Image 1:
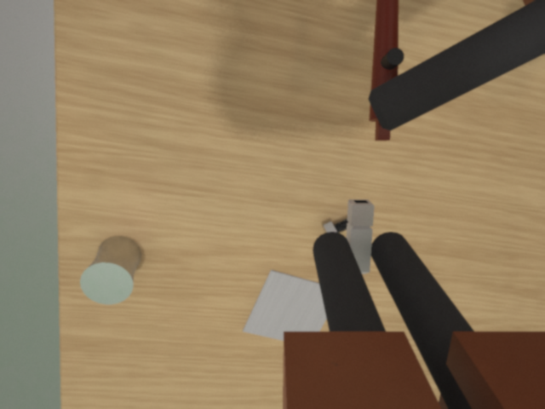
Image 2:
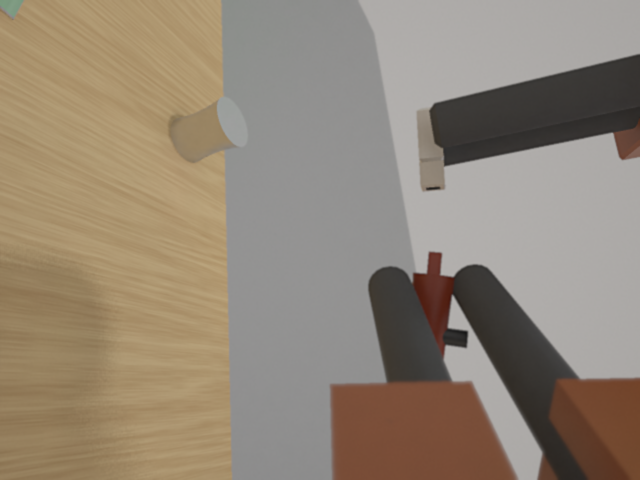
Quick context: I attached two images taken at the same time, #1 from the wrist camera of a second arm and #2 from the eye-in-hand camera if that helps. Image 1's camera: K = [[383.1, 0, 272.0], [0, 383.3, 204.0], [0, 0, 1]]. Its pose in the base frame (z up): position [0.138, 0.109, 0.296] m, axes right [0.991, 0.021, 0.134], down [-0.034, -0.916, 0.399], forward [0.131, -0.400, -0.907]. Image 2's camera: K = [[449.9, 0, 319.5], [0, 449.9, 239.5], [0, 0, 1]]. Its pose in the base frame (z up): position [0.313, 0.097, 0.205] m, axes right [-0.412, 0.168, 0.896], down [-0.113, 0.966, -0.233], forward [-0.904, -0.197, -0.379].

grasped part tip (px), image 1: [382, 140]
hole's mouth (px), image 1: [360, 201]
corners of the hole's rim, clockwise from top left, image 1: [353, 200], [365, 200], [368, 203], [356, 203]
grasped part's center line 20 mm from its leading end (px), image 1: [384, 73]
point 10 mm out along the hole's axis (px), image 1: [362, 170]
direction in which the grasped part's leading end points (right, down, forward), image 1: [0.00, 0.99, 0.11]
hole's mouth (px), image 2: [433, 188]
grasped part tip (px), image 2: [435, 252]
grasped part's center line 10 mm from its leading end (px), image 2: [432, 288]
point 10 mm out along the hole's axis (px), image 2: [435, 222]
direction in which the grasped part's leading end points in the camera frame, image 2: [0.12, -0.99, 0.10]
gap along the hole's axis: 19.3 mm
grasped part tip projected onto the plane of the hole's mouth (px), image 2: [431, 184]
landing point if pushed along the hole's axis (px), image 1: [378, 201]

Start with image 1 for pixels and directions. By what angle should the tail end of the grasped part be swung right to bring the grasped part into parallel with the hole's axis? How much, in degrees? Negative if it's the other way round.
1.8

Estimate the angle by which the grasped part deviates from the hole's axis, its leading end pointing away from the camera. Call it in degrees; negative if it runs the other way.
-8.1

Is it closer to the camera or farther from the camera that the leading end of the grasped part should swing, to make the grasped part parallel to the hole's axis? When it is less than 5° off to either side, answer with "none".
farther

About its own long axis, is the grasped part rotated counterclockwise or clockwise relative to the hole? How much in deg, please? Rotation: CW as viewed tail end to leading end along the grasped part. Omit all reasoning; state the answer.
0.4° clockwise

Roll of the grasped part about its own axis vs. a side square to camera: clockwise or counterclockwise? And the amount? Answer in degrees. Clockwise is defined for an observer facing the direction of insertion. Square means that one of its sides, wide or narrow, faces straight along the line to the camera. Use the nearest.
Hard to tell from this view: somewhere between 16.0° clockwise and 22.0° counterclockwise. I'd look again from closer, or from another side.

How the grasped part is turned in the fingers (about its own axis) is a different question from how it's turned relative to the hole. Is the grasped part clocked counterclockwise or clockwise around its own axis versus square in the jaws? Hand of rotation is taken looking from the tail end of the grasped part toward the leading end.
counterclockwise

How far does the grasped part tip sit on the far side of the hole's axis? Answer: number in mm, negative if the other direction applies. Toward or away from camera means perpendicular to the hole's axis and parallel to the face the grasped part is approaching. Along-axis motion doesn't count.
1.6
